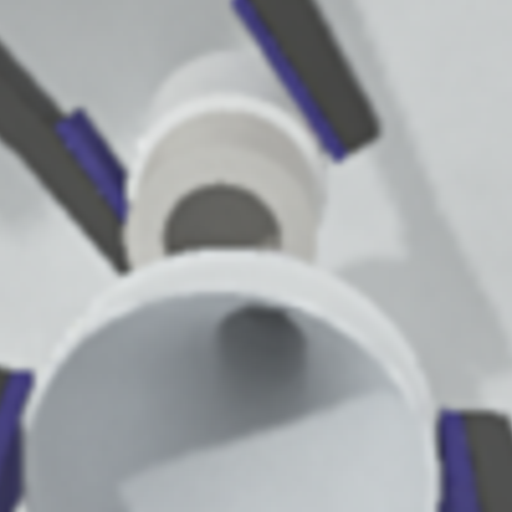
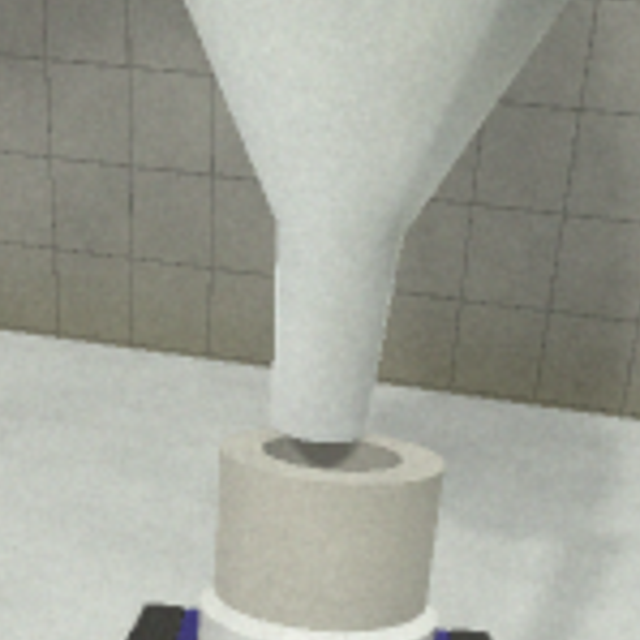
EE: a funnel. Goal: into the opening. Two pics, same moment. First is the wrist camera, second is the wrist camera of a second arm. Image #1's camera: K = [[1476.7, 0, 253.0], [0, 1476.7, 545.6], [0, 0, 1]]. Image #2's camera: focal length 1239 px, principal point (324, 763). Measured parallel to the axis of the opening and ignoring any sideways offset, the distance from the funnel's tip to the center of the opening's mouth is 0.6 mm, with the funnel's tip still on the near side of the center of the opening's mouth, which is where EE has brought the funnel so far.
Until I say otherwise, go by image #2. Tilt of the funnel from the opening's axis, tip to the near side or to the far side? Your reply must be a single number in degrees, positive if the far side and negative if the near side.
+5
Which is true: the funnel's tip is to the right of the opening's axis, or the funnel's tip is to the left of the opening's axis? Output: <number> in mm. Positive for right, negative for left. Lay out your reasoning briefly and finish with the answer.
Tip at (318, 427), opening at (332, 453)
Gap along the axis ≈ 0.6 mm
Pushed straight in, it lands at (318, 432)
Its miss has a component of 16.0 px left
Scale that way ≈ 8.51 px/mm
Offset = 16.0 / 8.51 = 1.9 mm
Final answer: -1.9
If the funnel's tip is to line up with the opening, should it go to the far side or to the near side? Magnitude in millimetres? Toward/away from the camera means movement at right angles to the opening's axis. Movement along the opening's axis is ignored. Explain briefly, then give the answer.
Image #2: tip at (318, 427), opening at (332, 453)
Image #1: tip at (274, 290), opening at (221, 241)
Let g be the gap along the axis, d the offset away from image #2's camera, and s the offset to the right in image #2
s ≈ -1.9 mm
In image #2 it looks 2.8 mm out along the axis: 0.97 g + 0.23 d = 2.8
In image #1 it looks 7.9 mm across the axis (right is positive): 0.68 d - 0.73 s = 7.9
Solving: g = 0.6 mm, d = 9.6 mm
Final answer: Near side, 9.6 mm
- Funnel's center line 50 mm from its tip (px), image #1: (234, 450)
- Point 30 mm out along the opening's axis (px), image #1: (209, 335)
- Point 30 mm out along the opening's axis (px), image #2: (358, 161)
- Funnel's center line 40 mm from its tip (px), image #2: (359, 47)
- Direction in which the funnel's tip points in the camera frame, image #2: [-0.11, 0.84, 0.53]
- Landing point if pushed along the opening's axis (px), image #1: (274, 289)
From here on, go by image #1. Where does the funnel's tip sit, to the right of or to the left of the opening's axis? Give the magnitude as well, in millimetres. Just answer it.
Right, 7.6 mm
